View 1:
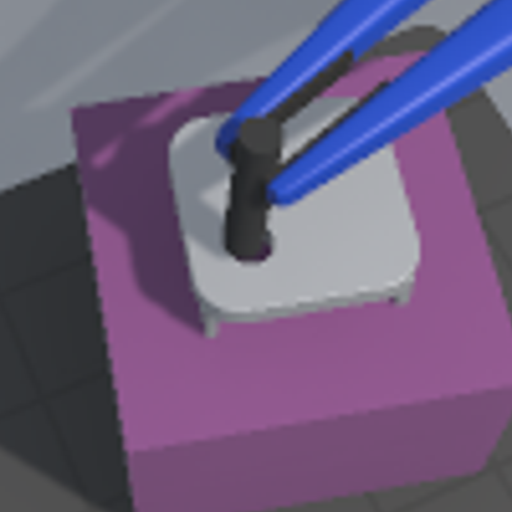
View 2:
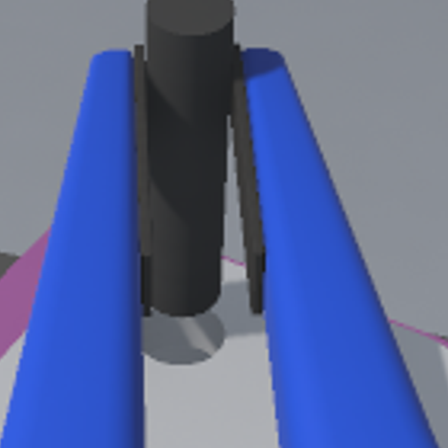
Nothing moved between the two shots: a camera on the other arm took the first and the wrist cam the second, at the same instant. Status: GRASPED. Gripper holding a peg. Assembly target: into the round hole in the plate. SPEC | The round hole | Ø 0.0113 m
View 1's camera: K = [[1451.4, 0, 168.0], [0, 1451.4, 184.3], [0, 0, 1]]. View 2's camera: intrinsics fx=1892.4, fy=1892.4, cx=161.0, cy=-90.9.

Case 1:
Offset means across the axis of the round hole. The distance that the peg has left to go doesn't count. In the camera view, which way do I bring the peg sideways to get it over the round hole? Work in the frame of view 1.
To the right
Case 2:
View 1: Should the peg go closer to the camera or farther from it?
Farther
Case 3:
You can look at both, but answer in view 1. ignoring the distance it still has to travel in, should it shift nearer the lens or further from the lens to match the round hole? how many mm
further from the lens, 2 mm
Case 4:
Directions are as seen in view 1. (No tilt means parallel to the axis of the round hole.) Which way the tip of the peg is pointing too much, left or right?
It points too much to the left.
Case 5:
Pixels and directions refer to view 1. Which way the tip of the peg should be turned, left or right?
It should be turned to the right.
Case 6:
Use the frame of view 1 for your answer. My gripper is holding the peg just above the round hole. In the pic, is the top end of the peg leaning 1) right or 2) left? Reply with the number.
1
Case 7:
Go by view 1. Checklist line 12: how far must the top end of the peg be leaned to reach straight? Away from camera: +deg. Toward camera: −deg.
-4.0°
